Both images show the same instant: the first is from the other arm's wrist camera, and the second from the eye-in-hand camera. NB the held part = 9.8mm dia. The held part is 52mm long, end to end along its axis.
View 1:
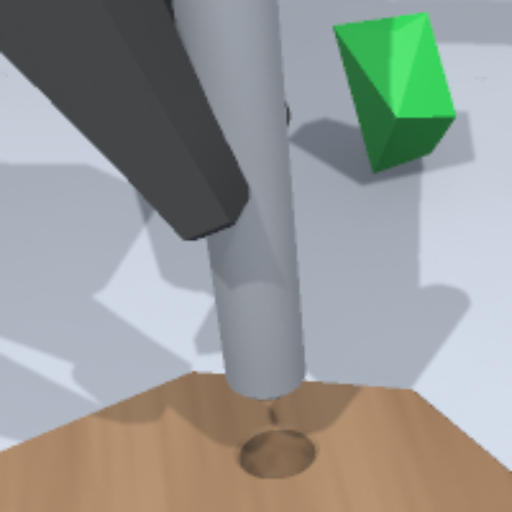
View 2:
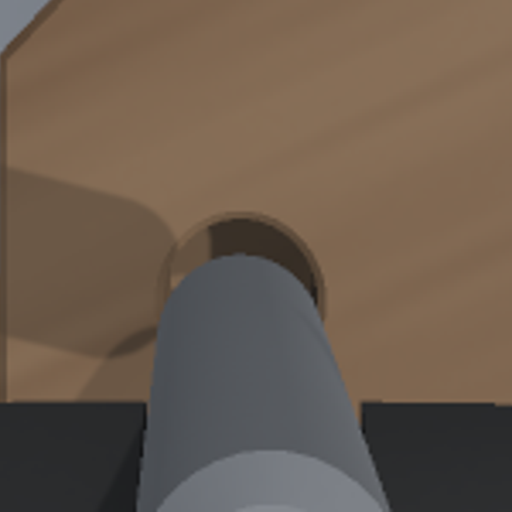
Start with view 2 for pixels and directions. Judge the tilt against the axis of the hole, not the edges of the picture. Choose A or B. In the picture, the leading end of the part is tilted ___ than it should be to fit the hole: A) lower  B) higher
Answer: A
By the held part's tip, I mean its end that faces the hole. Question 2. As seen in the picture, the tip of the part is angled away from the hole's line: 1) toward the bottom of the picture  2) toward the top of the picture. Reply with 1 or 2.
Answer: 1
